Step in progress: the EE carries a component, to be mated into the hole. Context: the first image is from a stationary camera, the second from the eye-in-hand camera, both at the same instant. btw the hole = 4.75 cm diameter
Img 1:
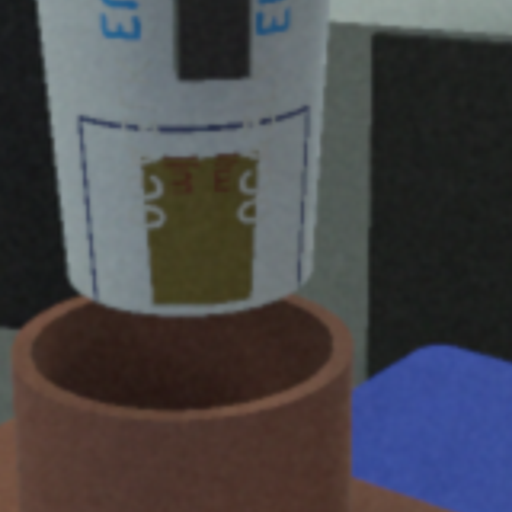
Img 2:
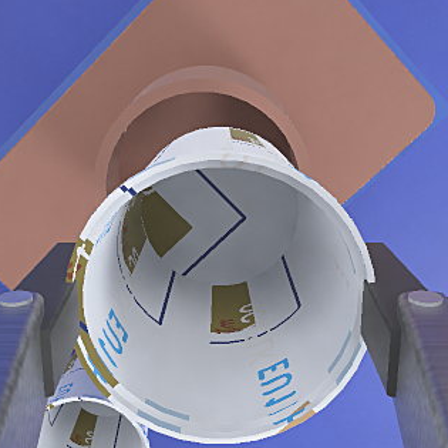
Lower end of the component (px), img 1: [191, 268]
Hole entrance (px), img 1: [183, 343]
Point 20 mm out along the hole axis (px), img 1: [180, 224]
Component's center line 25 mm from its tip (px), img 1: [187, 116]
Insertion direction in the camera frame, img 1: [-0.01, 0.95, 0.31]
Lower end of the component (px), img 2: [220, 209]
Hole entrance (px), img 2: [203, 190]
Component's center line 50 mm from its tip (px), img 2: [220, 286]
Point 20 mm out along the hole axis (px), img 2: [201, 212]
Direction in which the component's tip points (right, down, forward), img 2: [0.00, -0.30, 0.95]
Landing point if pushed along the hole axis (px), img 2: [220, 198]
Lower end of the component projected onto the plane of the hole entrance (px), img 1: [192, 332]

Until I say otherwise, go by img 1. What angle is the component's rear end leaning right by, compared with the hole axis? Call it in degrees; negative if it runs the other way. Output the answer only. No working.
0

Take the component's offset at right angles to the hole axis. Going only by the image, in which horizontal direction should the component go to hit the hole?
Leftward

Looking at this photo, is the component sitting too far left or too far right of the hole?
It's sitting too far right.

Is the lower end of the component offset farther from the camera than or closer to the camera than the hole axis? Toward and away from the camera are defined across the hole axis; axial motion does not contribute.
Farther

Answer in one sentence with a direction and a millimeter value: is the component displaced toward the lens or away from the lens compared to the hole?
It is displaced 4 mm away from the lens.

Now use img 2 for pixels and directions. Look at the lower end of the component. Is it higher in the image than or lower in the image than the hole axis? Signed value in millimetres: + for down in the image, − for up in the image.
2

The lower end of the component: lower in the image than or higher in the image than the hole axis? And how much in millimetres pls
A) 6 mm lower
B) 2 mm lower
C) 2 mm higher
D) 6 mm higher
B
